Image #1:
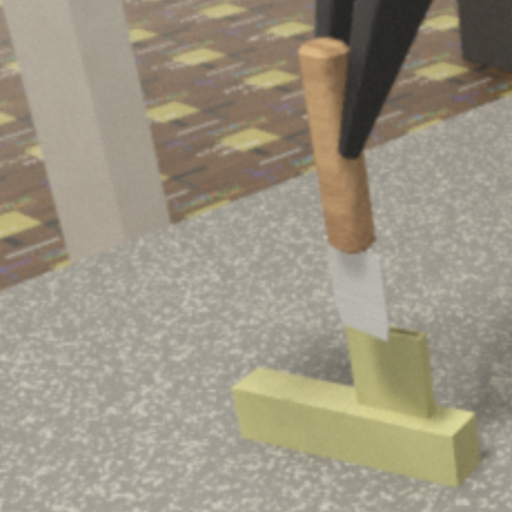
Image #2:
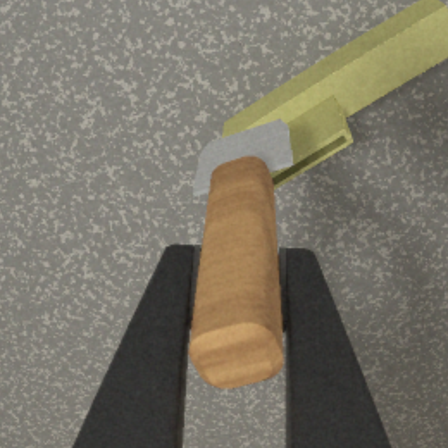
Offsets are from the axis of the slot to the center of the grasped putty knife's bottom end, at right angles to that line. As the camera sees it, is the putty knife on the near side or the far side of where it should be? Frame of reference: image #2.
the near side
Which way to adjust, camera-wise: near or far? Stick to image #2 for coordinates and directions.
Far.
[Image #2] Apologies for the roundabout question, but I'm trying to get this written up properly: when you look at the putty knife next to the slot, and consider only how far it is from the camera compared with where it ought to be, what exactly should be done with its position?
Move it farther from the camera
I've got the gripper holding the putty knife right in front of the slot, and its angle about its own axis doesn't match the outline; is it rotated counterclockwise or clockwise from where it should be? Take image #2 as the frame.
It's rotated 15° clockwise from where it should be.
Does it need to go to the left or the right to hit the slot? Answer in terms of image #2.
right
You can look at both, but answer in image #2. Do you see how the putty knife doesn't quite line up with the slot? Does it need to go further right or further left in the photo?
It needs to go further right.
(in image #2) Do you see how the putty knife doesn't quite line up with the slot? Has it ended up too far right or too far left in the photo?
It's ended up too far left.
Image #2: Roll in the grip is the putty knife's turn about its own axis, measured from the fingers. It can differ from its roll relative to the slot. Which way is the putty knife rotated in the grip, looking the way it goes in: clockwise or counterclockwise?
counterclockwise
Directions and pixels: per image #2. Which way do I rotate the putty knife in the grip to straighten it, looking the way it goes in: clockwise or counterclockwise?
clockwise
